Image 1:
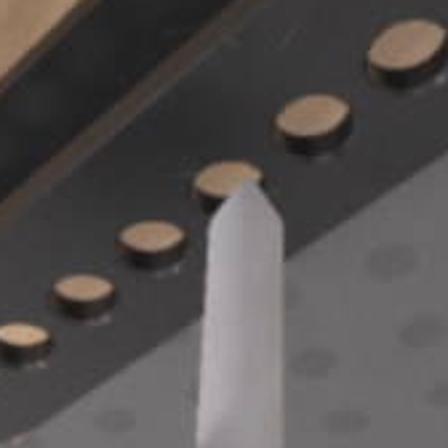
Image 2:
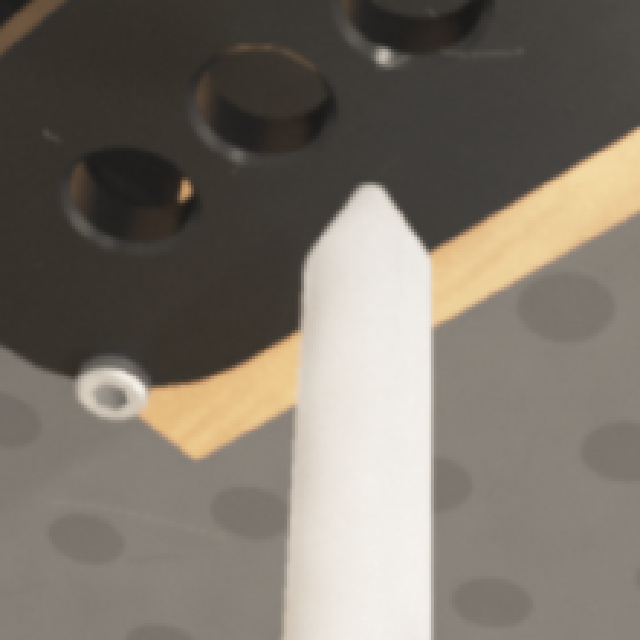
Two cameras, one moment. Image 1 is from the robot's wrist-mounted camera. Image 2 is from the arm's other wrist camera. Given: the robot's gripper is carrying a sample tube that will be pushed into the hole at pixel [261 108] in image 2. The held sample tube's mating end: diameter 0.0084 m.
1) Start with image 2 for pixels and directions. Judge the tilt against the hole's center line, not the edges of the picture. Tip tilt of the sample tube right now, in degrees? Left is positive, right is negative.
+5°
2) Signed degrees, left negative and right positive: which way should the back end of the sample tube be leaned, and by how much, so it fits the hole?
-5°
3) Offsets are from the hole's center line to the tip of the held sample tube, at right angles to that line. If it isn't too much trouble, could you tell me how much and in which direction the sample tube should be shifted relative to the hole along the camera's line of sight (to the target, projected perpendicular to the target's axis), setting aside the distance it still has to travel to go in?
1.7 mm away from the camera
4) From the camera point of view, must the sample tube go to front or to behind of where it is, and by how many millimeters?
To behind, 1.7 mm
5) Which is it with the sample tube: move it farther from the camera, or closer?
Move it farther from the camera, 1.7 mm.
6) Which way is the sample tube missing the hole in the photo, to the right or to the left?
It's missing it to the right.
